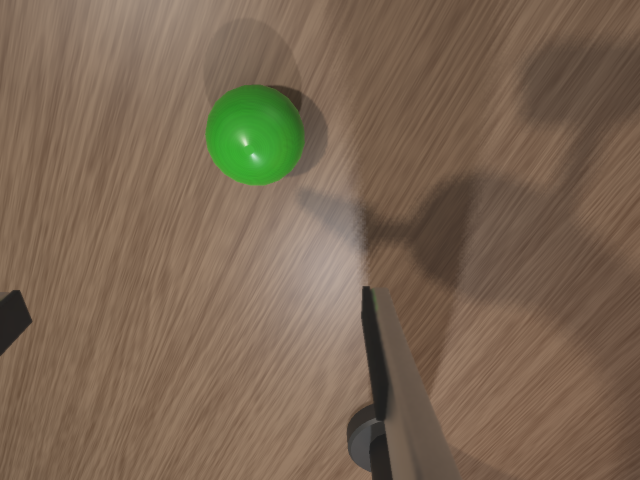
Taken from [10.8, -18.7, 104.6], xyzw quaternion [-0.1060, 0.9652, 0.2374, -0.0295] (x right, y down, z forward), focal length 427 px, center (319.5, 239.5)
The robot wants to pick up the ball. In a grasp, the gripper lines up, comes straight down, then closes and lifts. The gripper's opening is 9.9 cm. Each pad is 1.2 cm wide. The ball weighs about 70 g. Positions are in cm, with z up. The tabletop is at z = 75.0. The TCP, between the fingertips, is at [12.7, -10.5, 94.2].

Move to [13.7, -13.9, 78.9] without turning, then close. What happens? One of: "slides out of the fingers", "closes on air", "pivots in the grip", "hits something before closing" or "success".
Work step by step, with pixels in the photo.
Open fingertips: [162, 95] and [334, 94]
Their height above the table: 3.9 cm
Way in: clear.
The fingers overlap it by 1.3 cm from their tips.
They meet a corner or a slope.
That's too steep for friction to hold.
Answer: slides out of the fingers

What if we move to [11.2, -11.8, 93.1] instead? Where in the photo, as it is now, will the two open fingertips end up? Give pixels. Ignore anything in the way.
[95, 259] and [414, 255]

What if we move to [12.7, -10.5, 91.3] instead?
[76, 256] and [353, 253]

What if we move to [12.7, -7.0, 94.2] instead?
[37, 390] and [333, 387]

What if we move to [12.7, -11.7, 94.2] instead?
[23, 273] and [371, 269]
